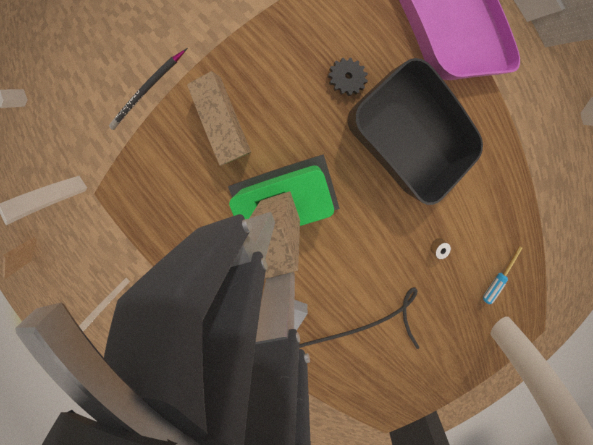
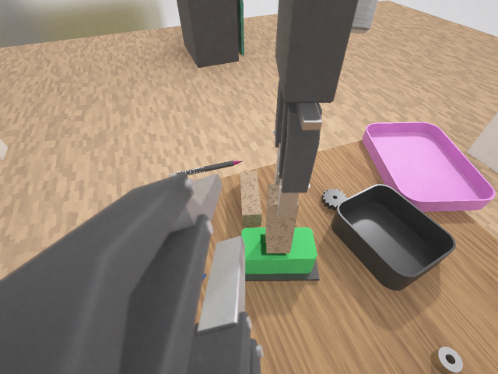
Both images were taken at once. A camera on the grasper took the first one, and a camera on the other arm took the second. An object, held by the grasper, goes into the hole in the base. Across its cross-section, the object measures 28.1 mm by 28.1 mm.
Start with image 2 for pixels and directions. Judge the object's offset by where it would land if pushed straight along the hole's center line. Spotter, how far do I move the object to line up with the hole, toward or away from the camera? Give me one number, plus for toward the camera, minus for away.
+1.5 mm

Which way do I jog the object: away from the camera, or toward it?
toward

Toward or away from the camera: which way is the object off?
Away from the camera

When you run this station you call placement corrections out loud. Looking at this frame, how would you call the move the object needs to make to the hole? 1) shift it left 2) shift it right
1

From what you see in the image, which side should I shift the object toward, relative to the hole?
The left
